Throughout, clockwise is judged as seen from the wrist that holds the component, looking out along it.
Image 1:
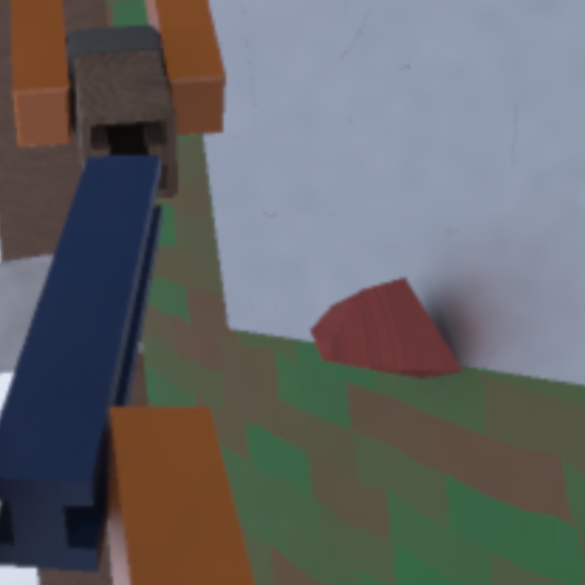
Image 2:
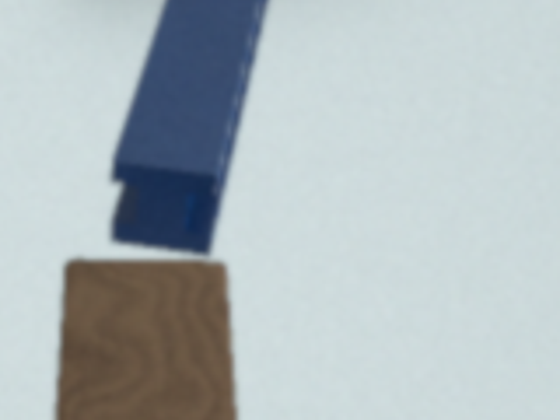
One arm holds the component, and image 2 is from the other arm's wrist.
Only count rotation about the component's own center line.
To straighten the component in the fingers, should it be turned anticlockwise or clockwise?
clockwise
